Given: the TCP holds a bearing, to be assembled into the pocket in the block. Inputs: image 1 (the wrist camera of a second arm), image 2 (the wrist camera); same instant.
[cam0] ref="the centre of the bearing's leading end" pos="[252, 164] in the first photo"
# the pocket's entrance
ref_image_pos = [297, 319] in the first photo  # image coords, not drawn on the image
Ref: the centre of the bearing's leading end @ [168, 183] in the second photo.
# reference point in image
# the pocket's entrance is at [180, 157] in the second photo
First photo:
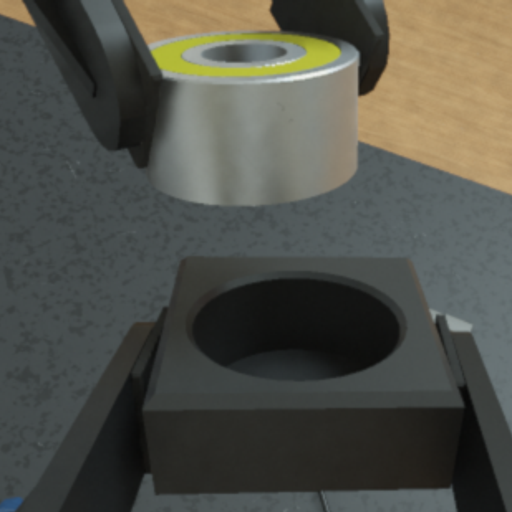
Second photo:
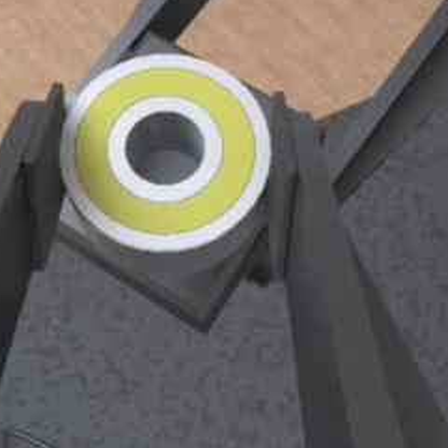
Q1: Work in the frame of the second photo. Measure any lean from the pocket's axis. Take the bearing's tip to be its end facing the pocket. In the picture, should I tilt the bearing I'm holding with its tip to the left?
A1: No
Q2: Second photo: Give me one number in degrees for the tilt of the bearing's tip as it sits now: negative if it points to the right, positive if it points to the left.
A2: +3°
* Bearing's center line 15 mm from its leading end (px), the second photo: [165, 154]
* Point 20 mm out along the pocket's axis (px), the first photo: [297, 214]
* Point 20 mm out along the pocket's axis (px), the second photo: [174, 121]
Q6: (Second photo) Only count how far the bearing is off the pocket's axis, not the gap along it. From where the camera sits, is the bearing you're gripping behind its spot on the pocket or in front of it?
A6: In front
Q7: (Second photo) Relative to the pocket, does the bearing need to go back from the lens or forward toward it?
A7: Back from the lens, 14.7 mm.
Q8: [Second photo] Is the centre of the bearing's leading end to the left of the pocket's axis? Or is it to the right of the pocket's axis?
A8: Left
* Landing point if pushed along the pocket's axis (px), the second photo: [177, 220]
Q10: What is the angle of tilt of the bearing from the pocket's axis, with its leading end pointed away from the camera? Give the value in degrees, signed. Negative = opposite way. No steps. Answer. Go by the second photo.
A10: 1
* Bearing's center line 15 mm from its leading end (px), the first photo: [245, 75]
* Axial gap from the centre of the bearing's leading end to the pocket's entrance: 24.0 mm
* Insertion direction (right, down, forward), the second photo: [0.05, 0.37, 0.93]
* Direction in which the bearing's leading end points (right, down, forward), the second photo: [-0.01, 0.37, 0.93]
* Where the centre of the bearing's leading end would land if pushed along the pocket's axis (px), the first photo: [256, 286]
